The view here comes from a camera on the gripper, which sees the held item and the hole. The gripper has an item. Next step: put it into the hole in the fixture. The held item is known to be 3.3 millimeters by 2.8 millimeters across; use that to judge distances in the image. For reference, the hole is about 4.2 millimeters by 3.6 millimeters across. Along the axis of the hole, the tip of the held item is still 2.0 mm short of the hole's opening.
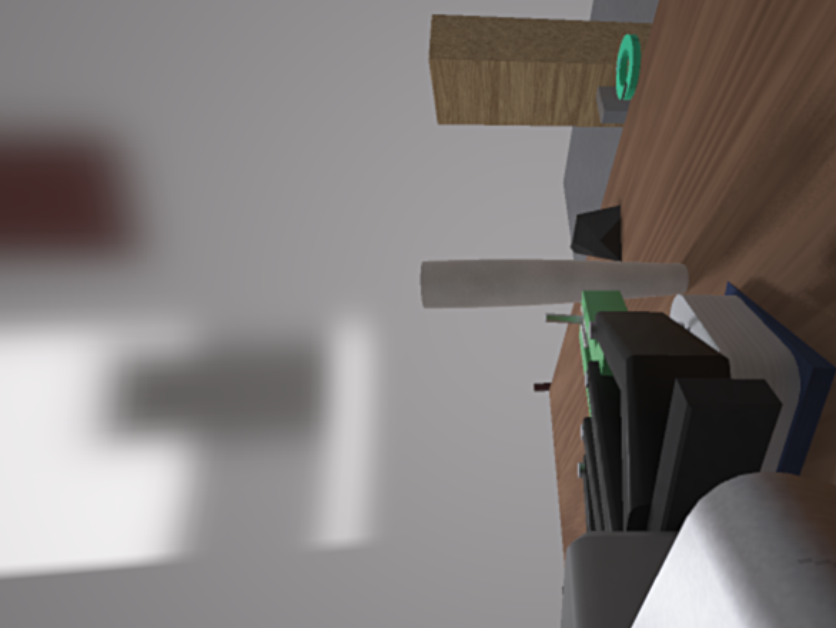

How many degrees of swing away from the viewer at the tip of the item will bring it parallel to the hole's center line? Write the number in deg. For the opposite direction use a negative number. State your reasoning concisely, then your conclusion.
If it were straight, the item would be seen about 72° from end-on
It's seen about 61° from end-on
Its rear end leans 72 - 61 = 11° toward the viewer, so its tip points away from the viewer
Answer: -11
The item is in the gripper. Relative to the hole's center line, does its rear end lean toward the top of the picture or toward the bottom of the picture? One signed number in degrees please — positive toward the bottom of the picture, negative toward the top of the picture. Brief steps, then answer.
Tip at (682, 326)
50 mm back along its center line: (556, 318)
If it were straight, that would be at (552, 324)
The difference has a component of 5.9 px toward the top of the picture
At about 2.71 px/mm, that's 5.9 / 2.71 = 2.2 mm
Its rear end leans asin(2.2 / 50) = 3° that way, so its tip points toward the bottom of the picture
Answer: -3
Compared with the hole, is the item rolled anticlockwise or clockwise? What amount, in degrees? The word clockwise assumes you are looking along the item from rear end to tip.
Can't tell exactly from this view: probably between 52° clockwise and 26° anticlockwise. A closer look or another angle would help.
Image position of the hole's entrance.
(688, 331)
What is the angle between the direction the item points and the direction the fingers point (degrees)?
82°
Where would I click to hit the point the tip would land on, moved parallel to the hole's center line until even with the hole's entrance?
(688, 326)
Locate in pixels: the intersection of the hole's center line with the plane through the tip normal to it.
(683, 331)
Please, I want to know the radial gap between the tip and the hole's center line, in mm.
1.9 mm
